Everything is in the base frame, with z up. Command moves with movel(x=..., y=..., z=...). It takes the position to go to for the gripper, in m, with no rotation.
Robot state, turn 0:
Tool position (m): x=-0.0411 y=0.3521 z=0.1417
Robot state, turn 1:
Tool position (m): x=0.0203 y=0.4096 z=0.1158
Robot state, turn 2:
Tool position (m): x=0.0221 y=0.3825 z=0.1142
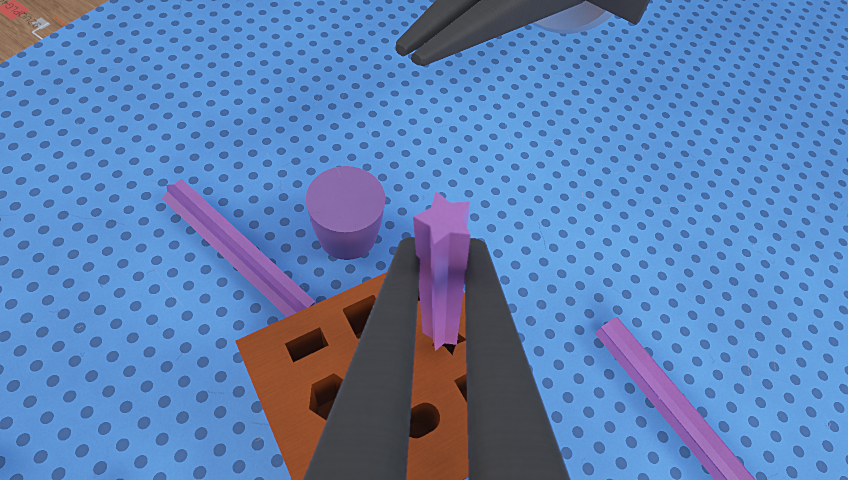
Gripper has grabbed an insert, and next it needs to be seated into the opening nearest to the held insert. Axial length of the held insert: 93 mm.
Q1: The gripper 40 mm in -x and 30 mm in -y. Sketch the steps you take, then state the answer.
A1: Now at x=0.0221 y=0.3825 z=0.1142
Move by x=-0.0400 y=-0.0300 z=0.0000
x: 0.0221 - 0.0400 = -0.0179
y: 0.3825 - 0.0300 = 0.3525
z: 0.1142 + 0.0000 = 0.1142
Answer: movel(x=-0.0179, y=0.3525, z=0.1142)
